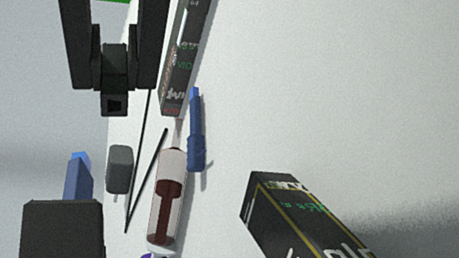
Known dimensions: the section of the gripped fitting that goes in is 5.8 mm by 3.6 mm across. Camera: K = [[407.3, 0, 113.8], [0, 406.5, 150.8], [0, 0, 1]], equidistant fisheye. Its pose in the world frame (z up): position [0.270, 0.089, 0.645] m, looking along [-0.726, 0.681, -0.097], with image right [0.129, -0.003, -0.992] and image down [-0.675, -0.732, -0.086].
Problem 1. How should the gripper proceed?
Swing the gripped fitting's back end 25.0° farther from the camera, pivoting on its tip. Twist it 23.5° clockwise, as seen from its back end. Shift the gripped fitting 8.8 mm right and 1.2 mm farther from the camera. Then push it straight in.
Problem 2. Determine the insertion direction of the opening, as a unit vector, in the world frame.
[0.18, 0.98, 0.02]
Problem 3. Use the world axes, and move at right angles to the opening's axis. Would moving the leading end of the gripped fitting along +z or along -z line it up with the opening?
-z
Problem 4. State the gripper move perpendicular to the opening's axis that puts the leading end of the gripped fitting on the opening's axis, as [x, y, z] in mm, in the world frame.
[-0.4, 0.3, -8.9]
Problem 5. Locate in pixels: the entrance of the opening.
[114, 106]
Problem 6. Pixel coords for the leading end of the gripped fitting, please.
[82, 158]
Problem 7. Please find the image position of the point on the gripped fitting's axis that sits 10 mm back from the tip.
[80, 179]
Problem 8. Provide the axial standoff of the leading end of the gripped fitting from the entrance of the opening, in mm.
19.7
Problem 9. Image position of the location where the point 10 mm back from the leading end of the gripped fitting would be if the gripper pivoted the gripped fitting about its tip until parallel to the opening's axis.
[81, 190]
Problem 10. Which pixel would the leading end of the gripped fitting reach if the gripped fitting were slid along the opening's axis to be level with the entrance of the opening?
[85, 102]
